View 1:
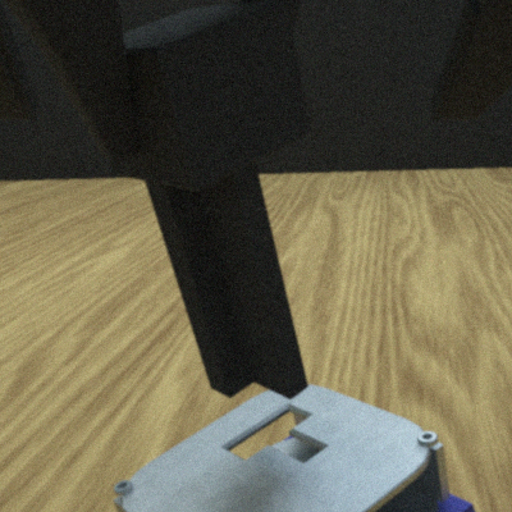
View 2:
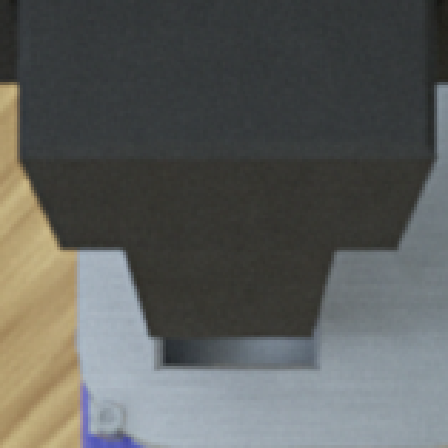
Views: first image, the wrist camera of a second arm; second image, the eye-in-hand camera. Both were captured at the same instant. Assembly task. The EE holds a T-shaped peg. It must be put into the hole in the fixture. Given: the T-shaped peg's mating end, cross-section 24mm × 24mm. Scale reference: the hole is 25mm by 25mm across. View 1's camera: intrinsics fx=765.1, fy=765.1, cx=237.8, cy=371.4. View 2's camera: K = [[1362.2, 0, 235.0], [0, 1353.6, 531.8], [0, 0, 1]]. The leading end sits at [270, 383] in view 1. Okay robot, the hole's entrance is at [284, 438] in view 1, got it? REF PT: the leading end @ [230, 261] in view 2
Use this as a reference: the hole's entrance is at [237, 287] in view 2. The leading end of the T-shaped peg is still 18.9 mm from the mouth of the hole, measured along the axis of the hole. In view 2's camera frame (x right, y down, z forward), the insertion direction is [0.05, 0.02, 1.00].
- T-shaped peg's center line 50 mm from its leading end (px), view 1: [226, 215]
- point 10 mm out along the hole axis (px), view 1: [277, 409]
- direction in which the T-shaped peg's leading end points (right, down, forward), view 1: [0.24, 0.82, 0.53]
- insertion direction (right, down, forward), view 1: [0.23, 0.85, 0.47]
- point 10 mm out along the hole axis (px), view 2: [234, 274]
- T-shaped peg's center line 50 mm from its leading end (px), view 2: [229, 142]
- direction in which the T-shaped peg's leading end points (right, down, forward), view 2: [0.00, 0.07, 1.00]
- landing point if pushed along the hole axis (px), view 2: [237, 287]
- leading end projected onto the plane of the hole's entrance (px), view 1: [284, 438]
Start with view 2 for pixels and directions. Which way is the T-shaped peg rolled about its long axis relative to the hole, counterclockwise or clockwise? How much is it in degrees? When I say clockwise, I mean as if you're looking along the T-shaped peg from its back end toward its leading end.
0 degrees
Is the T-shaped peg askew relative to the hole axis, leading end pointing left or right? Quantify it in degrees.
left, 3 degrees
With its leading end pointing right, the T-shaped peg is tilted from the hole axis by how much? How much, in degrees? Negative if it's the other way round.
-3
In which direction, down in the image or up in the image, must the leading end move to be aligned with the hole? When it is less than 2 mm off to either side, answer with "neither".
neither
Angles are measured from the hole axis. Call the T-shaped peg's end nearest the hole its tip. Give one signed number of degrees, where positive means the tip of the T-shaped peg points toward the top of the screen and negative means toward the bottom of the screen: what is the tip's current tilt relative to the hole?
-3
